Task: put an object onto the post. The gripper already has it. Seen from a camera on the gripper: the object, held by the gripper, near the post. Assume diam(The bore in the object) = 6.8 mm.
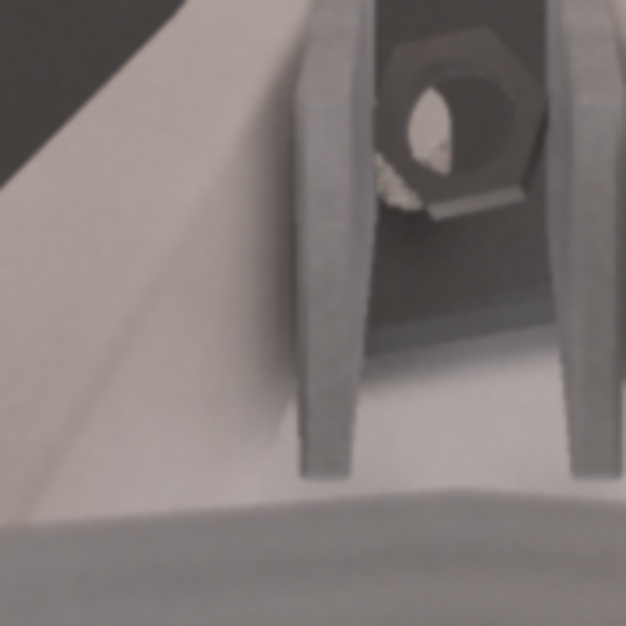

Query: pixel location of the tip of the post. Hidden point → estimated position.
(408, 117)
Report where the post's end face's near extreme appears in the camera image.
(409, 154)
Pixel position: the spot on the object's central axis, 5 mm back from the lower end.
(456, 115)
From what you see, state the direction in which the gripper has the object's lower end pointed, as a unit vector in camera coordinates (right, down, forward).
[0.11, 0.36, 0.93]
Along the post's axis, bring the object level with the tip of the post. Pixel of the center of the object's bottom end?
(464, 313)
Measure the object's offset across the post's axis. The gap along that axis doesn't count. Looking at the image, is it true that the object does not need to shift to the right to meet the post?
Yes
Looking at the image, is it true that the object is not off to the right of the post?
No
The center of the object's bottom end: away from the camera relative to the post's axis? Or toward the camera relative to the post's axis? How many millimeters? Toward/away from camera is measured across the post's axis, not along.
Toward, 14.9 mm
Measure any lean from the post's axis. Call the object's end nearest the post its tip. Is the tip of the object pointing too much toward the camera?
No
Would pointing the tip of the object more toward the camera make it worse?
No
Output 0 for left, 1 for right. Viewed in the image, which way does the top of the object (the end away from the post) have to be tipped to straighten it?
1
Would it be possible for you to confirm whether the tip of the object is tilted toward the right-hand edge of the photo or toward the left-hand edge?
It is tilted toward the right-hand edge.
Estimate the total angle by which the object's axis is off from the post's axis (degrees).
16 degrees
